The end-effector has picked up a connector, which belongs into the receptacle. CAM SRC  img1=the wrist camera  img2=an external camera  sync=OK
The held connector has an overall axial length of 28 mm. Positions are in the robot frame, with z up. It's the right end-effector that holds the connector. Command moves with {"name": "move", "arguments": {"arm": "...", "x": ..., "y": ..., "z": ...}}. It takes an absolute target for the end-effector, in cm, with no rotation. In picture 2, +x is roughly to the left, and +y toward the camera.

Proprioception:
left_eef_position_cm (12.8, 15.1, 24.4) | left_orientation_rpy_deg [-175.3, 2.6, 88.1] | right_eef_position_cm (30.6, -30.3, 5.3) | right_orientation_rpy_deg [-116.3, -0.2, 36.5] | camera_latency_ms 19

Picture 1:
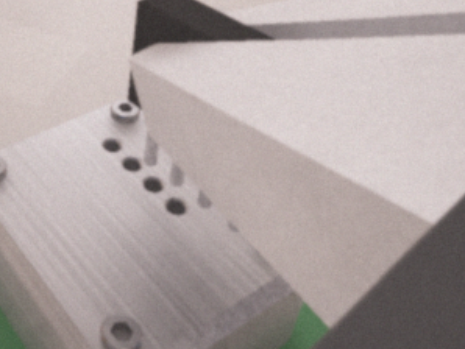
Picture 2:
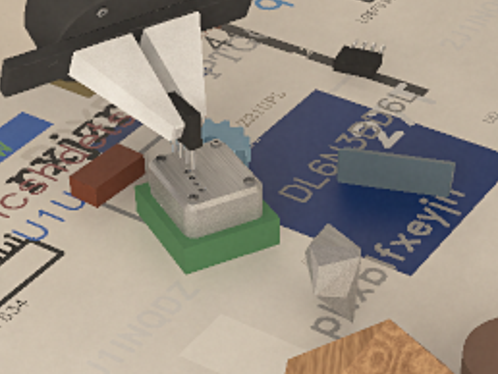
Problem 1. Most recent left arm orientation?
[-175.3, 2.6, 88.1]
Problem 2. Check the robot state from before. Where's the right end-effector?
(30.6, -30.3, 5.3)
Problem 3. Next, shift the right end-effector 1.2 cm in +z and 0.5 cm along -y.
{"name": "move", "arguments": {"arm": "right", "x": 30.6, "y": -30.8, "z": 6.5}}
